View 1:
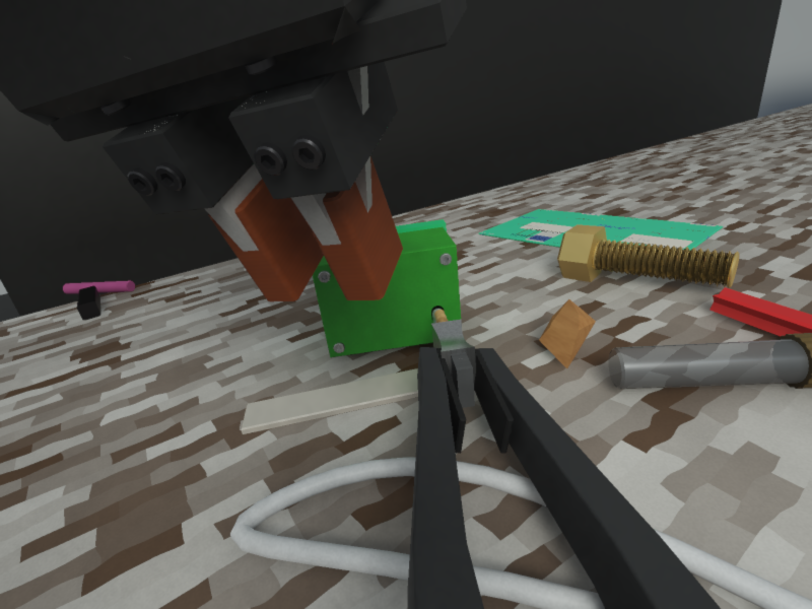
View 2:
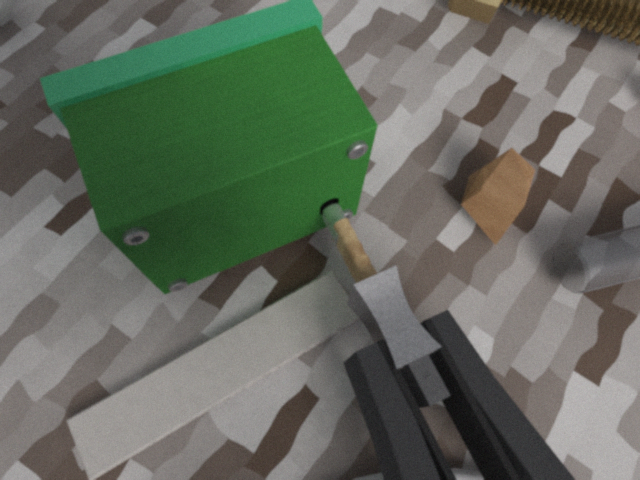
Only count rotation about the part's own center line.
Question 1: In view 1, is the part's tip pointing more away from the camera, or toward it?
Away
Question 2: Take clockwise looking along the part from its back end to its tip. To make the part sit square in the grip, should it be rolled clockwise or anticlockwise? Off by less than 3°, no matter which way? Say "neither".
Clockwise
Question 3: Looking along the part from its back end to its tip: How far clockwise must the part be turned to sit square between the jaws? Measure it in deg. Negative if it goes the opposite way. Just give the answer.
10
